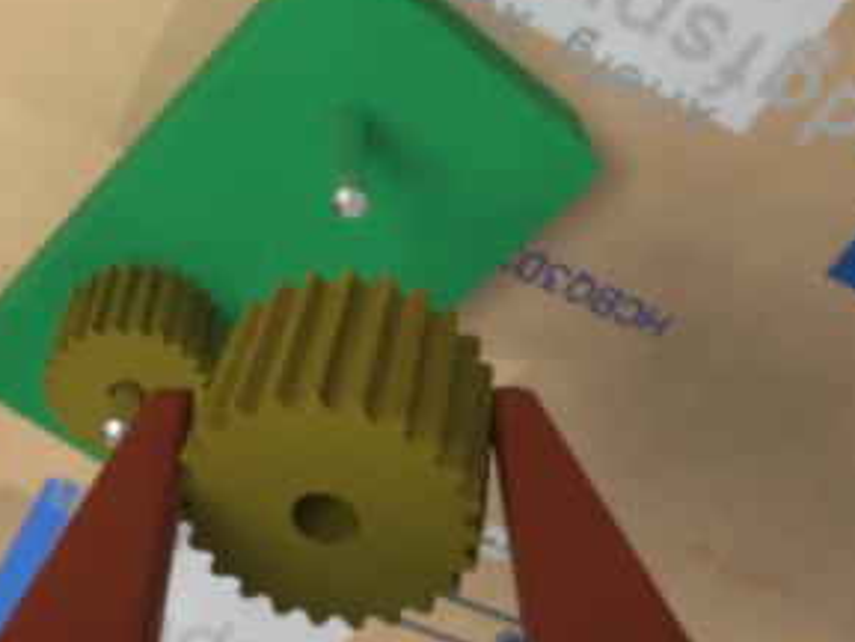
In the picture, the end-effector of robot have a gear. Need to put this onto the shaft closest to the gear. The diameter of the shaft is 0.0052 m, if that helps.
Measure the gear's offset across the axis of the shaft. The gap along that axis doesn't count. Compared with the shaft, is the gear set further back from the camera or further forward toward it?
Further forward
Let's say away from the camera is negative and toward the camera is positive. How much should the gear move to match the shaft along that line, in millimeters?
-6.8 mm
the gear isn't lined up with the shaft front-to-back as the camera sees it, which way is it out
forward, toward the camera
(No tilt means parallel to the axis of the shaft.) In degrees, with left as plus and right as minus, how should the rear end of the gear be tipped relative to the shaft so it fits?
-10°
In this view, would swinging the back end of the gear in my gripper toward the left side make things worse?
Yes
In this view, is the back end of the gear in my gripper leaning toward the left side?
Yes
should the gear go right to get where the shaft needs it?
no
